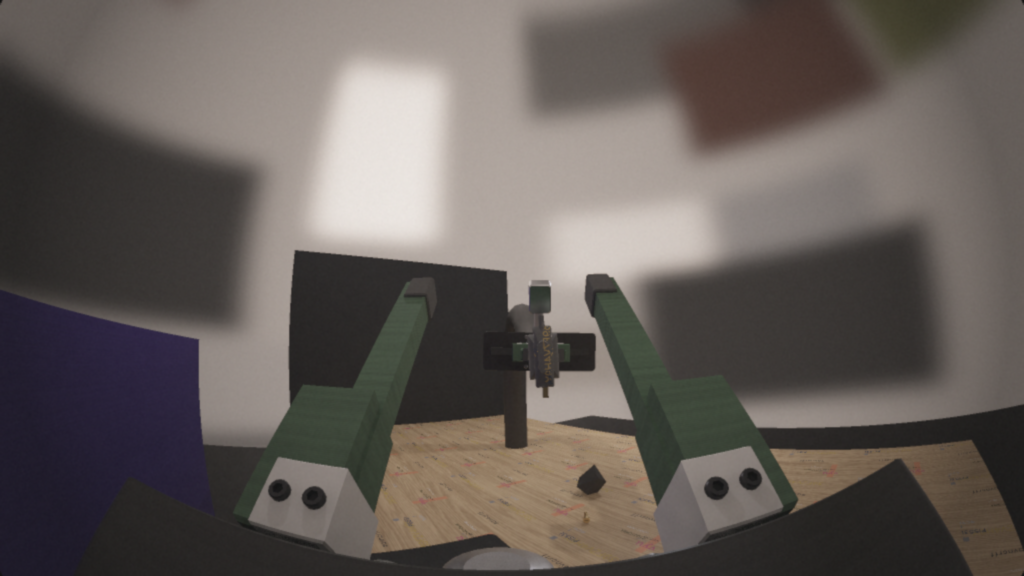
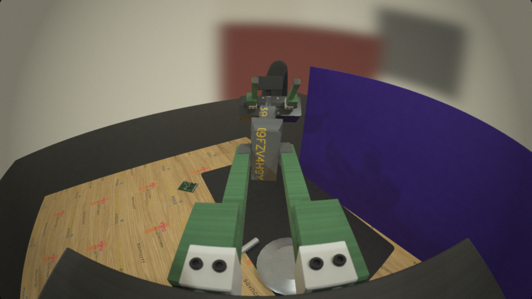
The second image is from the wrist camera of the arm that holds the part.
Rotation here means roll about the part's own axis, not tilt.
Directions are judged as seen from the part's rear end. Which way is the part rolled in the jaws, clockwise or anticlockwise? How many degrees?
Clockwise, 4°
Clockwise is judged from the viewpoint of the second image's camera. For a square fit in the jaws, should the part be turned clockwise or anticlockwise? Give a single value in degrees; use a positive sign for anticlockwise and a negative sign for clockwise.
4
